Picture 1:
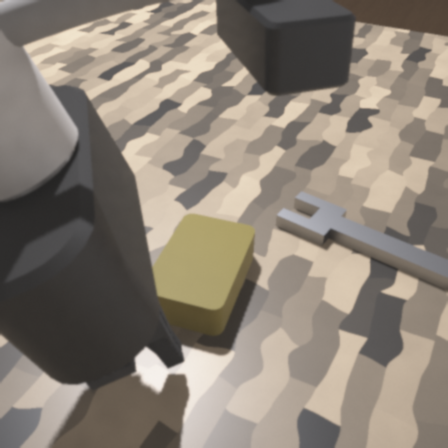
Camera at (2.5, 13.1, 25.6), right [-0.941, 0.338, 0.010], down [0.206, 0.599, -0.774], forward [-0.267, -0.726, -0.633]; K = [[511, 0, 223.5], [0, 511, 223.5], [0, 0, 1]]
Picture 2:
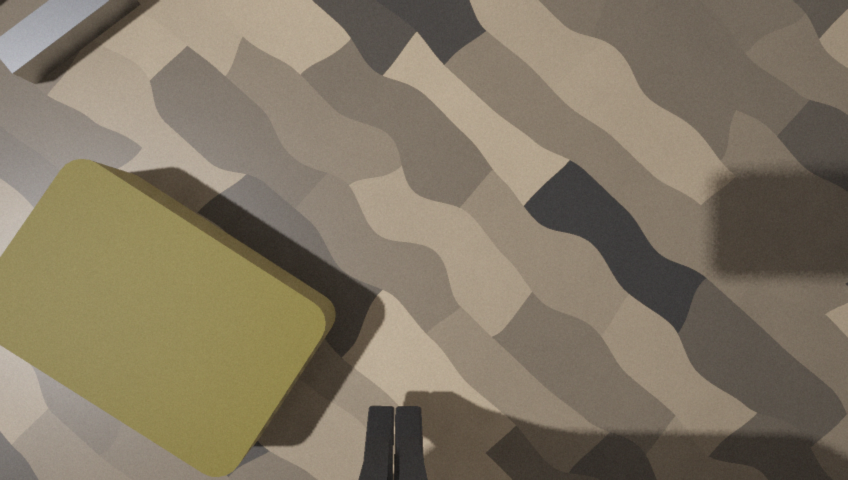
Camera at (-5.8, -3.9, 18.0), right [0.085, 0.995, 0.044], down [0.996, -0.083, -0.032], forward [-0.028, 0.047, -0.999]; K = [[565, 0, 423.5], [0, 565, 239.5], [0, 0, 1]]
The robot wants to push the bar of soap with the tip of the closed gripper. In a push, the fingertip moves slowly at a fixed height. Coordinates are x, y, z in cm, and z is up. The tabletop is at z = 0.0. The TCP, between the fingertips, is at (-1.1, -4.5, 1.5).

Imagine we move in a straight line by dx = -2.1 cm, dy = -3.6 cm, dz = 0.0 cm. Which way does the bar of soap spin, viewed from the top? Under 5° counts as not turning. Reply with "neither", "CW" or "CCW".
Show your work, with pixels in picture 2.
The push goes from (394, 421) to (262, 360).
In picture 2, it goes mostly left.
The center of mass is at (167, 313).
The push's line passes through the center of mass.
Pushing left, through the center of mass, slides it with almost no turn.
Answer: neither

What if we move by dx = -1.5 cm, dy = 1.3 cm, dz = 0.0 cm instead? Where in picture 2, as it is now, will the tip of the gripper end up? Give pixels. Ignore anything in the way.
(435, 365)
